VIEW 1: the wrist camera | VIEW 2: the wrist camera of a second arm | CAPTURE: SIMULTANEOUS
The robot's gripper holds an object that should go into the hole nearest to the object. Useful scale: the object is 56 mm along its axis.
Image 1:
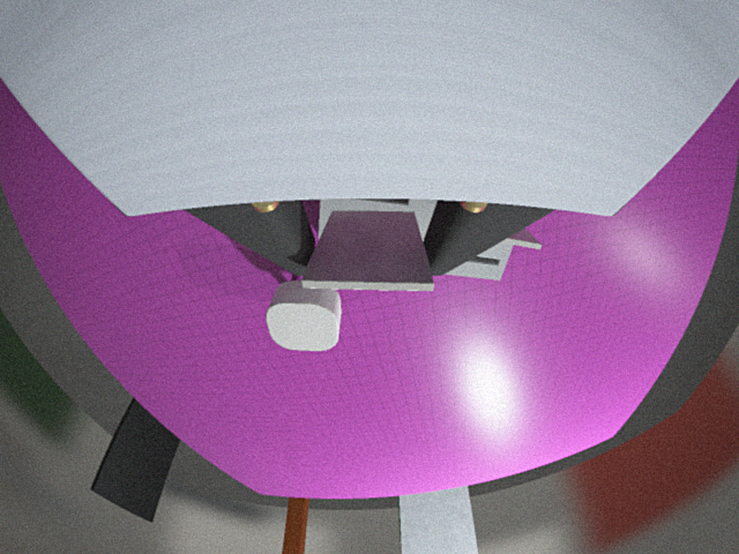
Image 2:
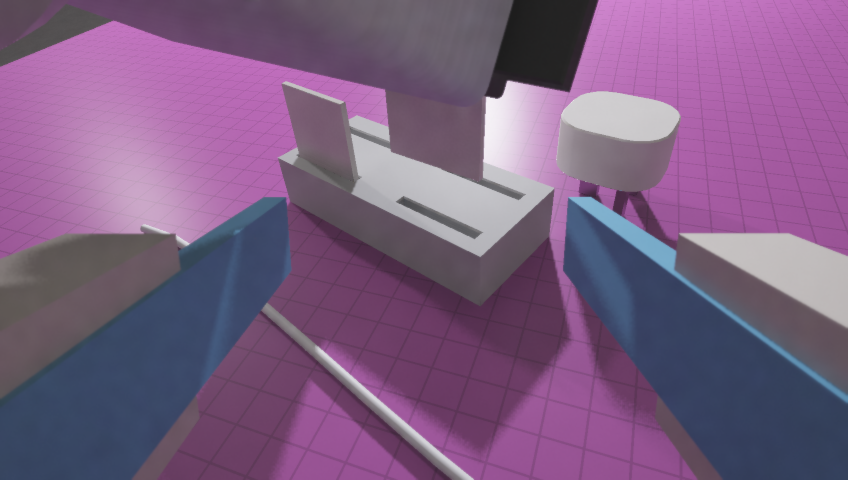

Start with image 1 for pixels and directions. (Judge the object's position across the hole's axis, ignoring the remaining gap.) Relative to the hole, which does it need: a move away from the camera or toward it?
toward

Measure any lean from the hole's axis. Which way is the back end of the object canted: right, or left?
It's canted left.

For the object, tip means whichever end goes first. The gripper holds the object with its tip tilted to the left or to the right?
The tip is tilted to the right.

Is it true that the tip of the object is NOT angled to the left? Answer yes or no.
yes

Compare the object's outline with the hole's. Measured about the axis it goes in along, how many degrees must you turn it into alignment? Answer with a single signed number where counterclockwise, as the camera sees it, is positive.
-7 degrees

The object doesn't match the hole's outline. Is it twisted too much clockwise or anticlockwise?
anticlockwise

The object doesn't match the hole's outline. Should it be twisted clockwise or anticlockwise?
clockwise
